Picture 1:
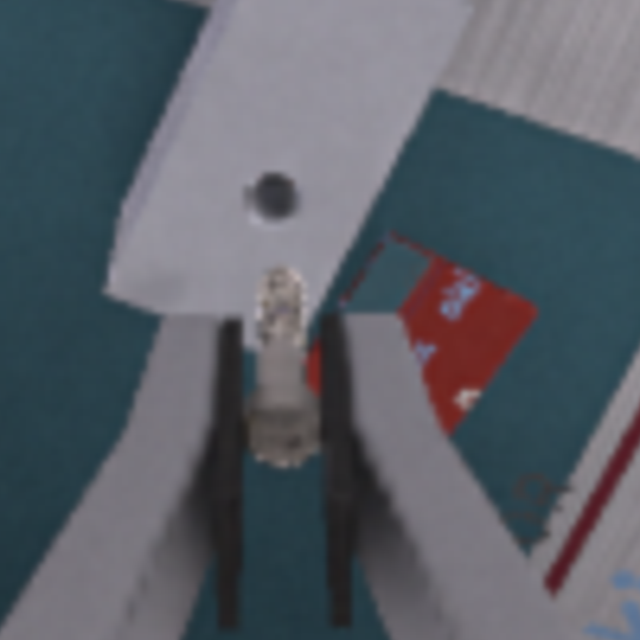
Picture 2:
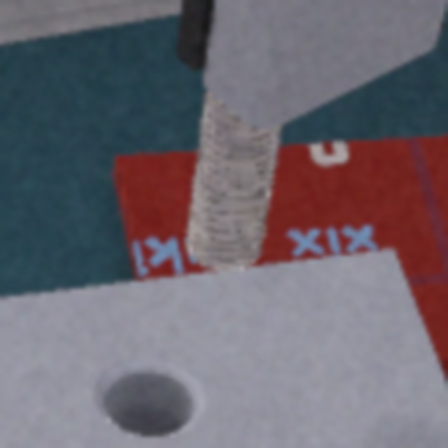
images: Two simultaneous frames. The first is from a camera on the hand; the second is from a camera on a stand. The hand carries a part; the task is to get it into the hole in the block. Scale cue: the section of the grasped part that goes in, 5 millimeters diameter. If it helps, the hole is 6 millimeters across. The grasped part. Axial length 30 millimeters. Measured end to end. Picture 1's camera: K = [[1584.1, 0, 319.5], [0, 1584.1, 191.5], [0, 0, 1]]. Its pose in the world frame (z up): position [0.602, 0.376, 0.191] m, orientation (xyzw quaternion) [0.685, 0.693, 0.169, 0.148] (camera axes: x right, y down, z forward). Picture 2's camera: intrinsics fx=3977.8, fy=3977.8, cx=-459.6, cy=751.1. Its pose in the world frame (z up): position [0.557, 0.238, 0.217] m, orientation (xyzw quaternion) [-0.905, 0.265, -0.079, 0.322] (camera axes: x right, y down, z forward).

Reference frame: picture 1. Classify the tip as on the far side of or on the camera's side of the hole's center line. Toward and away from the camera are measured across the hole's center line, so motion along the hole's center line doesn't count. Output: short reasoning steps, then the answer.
Picture 1: tip at (281, 284), hole at (273, 201)
Picture 2: tip at (223, 246), hole at (150, 396)
Let g be the gap along the axis, d the offset away from picture 1's camera, and s the offset to the right in picture 1
s ≈ 0.8 mm
In picture 1 it looks 9.5 mm out along the axis: 0.44 g + 0.9 d = 9.5
In picture 2 it looks 10.3 mm out along the axis: 0.7 g + 0.49 d + 0.52 s = 10.3
Solving: g = 10.2 mm, d = 5.6 mm
Answer: Far side
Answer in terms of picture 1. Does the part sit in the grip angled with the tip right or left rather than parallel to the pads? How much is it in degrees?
0°
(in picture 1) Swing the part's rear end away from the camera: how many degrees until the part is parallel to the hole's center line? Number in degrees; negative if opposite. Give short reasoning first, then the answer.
If it were straight, the part would be seen about 29° from end-on
It's seen about 29° from end-on
Its rear end leans 29 - 29 = 0°
Answer: 0
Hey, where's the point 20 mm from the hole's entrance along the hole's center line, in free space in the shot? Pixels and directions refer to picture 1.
(274, 284)
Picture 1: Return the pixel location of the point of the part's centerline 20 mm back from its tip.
(282, 379)
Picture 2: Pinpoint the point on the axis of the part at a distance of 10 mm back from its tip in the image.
(240, 132)
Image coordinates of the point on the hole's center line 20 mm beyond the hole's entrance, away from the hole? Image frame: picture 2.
(179, 176)
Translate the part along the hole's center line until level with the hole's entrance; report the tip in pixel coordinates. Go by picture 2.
(207, 355)
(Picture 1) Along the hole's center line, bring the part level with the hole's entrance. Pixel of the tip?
(281, 242)
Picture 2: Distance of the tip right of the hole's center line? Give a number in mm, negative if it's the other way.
3.4
